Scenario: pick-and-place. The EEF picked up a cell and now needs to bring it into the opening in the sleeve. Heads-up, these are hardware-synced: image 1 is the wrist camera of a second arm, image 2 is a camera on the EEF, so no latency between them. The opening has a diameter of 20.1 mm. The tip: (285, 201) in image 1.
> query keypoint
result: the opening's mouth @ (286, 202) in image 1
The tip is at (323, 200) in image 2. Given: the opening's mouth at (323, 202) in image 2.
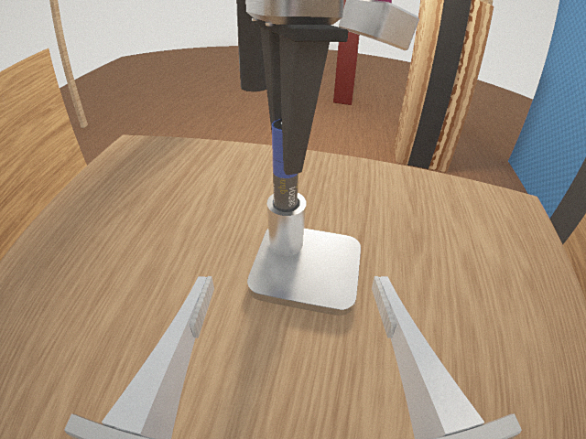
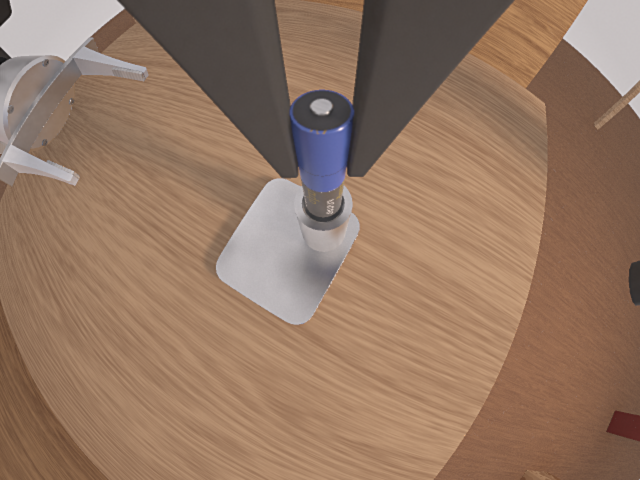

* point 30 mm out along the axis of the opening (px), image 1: (286, 170)
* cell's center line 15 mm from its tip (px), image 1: (285, 186)
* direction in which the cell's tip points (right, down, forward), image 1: [-0.02, 0.72, 0.69]
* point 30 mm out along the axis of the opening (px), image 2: (322, 173)
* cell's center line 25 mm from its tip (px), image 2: (322, 176)
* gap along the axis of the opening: 1 mm
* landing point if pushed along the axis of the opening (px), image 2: (323, 201)
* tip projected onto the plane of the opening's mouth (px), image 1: (285, 202)
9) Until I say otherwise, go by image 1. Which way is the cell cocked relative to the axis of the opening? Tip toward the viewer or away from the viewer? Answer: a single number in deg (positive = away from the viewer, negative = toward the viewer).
0
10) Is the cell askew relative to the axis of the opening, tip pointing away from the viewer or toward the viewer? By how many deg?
0°
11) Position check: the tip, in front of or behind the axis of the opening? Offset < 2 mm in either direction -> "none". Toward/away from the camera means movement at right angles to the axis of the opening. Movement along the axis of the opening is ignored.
none
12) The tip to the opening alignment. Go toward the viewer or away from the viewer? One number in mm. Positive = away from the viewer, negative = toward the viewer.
0
